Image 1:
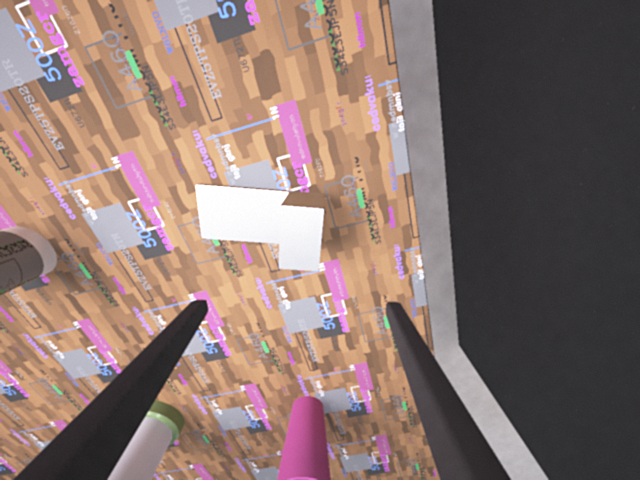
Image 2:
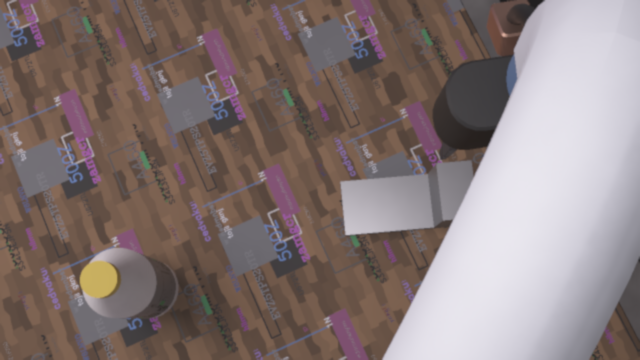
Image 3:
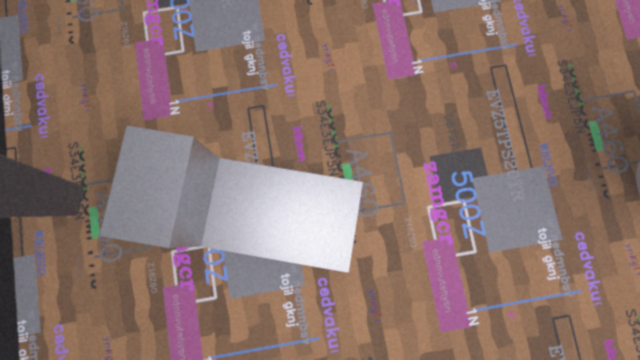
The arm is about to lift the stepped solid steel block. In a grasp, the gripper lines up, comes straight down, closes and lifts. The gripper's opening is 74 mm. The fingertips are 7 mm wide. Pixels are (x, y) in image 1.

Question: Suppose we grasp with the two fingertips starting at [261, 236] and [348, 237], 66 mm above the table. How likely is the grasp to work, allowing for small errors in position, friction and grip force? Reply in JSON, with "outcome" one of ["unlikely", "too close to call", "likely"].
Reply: {"outcome": "too close to call"}
